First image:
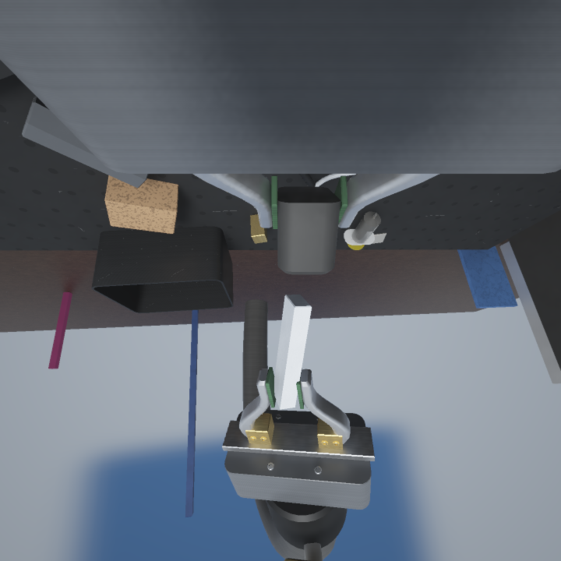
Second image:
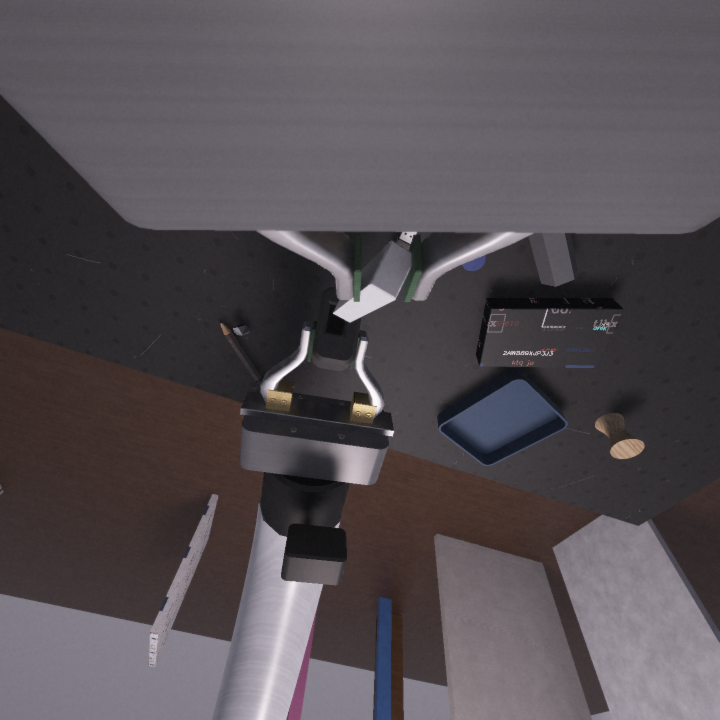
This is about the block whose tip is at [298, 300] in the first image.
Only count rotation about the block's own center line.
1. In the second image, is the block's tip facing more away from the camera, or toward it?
away

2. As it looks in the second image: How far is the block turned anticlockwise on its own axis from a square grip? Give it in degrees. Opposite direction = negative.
-27
